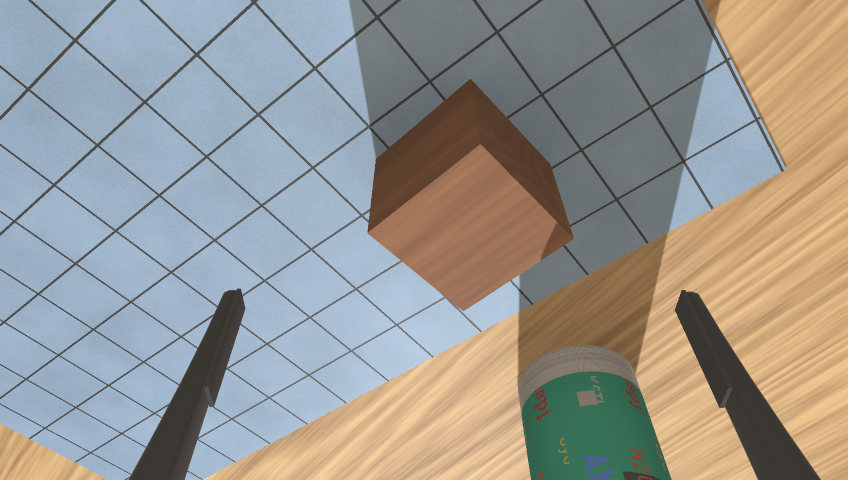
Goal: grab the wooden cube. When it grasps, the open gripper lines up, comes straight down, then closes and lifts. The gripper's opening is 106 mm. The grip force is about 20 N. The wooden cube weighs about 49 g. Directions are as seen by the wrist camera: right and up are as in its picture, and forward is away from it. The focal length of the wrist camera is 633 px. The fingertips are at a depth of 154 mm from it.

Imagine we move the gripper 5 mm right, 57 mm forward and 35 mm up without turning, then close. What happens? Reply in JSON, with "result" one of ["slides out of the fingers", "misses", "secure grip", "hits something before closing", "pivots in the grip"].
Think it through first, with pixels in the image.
Open fingertips: (305, 176) and (623, 178)
Their height above the table: 12 mm
Way in: clear.
The fingers overlap it by 31 mm from their tips.
Width at the pads: 60 mm
Once gripped, the pads press on it head-on.
Weight: about 49 g
Center of mass: (466, 195), 1 mm horizontally from the middle of where it's gripped
The pads can hold that.
Answer: {"result": "secure grip"}

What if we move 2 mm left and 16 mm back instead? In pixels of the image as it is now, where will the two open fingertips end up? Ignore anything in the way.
(213, 306) and (698, 308)

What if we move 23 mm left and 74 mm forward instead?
(239, 279) and (532, 280)

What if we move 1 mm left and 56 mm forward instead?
(289, 282) and (607, 283)

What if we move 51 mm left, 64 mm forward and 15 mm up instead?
(147, 238) and (454, 240)
